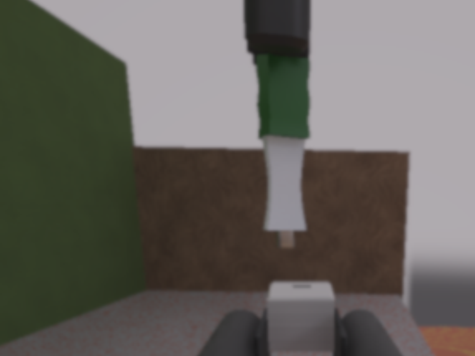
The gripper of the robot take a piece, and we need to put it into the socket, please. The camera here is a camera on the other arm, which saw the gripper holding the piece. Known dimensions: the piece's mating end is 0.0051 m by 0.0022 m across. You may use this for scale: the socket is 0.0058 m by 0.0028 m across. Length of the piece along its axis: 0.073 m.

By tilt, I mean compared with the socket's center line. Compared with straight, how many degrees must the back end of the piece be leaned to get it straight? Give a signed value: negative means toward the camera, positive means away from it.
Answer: -6°
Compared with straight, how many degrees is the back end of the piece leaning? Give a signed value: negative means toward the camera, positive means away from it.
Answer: +6°
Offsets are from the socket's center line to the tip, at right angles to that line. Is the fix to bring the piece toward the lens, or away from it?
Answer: Toward the lens, 7.1 mm.
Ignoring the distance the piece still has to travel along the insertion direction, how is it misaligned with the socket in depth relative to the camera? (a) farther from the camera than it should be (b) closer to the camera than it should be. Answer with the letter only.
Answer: a
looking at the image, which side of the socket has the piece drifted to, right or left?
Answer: left
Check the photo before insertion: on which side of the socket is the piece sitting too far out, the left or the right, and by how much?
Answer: The left, 4.8 mm
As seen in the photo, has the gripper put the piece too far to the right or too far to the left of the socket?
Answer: It has put it too far to the left.
